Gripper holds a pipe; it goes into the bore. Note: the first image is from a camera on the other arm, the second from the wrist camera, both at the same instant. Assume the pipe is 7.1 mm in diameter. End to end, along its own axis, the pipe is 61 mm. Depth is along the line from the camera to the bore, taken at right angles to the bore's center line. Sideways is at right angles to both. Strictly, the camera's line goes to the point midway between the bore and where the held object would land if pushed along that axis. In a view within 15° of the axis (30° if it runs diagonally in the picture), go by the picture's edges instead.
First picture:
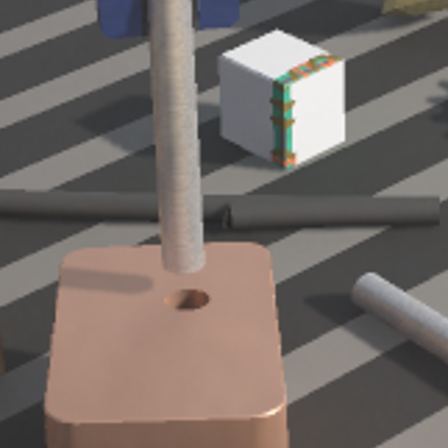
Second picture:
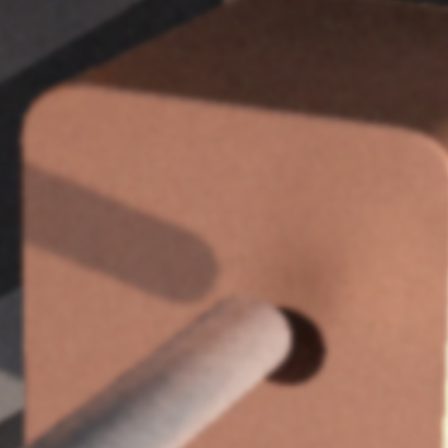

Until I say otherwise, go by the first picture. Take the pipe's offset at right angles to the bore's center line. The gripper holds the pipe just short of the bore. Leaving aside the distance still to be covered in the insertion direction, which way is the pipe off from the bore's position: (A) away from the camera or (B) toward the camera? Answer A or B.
A

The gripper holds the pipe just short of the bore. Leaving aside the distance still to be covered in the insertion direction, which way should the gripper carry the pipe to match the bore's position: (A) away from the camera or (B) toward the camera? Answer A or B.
B
